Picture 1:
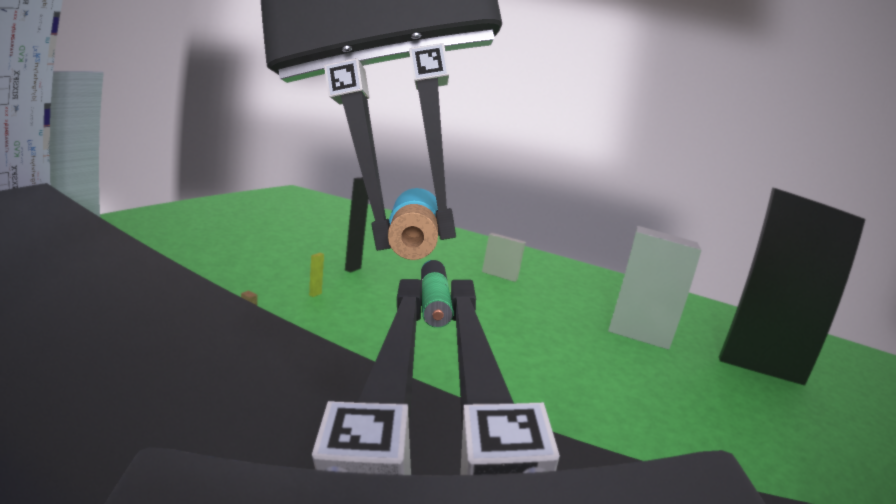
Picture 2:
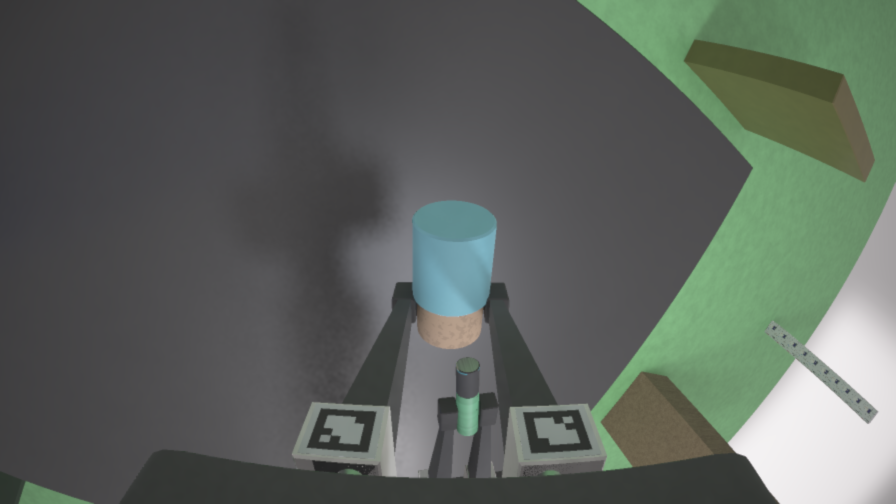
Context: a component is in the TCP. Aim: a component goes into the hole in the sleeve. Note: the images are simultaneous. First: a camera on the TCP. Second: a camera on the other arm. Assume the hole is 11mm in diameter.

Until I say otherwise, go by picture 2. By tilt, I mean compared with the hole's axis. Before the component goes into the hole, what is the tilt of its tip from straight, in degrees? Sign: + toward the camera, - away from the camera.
-4°
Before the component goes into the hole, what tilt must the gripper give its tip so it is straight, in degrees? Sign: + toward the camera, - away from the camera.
+4°
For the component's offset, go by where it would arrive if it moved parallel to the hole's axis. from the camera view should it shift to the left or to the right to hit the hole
to the left
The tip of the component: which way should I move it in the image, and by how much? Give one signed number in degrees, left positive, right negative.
-4°
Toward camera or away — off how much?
7.9 mm away from the camera.
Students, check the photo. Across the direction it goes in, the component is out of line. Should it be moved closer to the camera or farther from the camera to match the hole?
Closer
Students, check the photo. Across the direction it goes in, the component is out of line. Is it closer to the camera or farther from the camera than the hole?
Farther
